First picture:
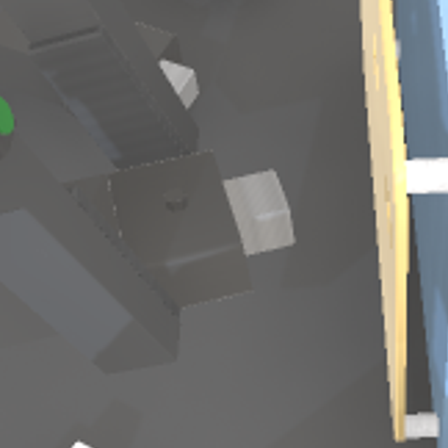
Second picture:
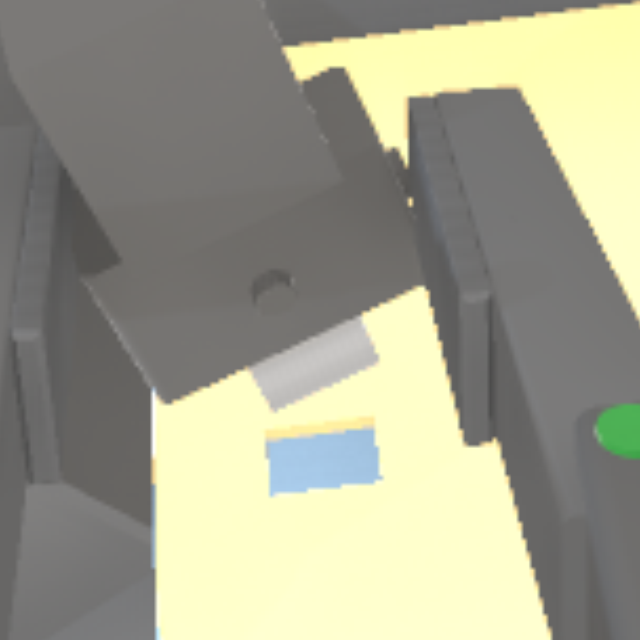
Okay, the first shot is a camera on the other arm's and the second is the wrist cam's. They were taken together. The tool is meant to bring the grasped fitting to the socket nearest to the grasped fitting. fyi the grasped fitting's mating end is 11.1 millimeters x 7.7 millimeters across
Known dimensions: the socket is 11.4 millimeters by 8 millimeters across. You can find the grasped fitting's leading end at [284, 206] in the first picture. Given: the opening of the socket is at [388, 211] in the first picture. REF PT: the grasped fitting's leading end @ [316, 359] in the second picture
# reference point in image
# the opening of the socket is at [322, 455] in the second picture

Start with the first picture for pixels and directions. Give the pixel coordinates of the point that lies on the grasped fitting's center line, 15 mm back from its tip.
[199, 226]

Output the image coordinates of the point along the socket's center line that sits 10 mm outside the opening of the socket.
[330, 215]

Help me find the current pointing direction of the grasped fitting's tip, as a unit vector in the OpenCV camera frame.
[0.96, -0.26, 0.14]

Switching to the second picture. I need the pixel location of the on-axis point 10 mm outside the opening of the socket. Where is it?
[313, 393]

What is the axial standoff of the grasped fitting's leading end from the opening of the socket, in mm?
17.7

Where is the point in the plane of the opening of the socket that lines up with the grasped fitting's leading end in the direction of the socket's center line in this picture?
[332, 471]

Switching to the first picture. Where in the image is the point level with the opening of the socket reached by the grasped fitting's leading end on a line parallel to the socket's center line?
[388, 200]

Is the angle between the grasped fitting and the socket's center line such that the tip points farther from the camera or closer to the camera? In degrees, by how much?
8 degrees farther

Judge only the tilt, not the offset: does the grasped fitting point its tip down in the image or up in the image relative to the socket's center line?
Up

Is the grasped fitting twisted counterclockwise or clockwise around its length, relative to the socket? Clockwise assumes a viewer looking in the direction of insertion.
Counterclockwise

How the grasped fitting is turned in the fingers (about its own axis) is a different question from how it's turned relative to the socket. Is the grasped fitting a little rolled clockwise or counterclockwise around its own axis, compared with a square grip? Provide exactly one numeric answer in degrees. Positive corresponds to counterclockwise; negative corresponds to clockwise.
12

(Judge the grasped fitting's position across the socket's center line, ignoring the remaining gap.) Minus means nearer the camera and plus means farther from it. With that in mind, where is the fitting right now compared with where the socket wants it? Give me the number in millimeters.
-1.0 mm

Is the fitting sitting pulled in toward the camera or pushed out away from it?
Pulled in toward the camera, 1.0 mm.

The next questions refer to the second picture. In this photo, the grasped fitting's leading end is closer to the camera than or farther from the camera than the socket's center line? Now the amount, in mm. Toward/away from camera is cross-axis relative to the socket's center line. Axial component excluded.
2.0 mm closer

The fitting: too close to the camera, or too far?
Too close
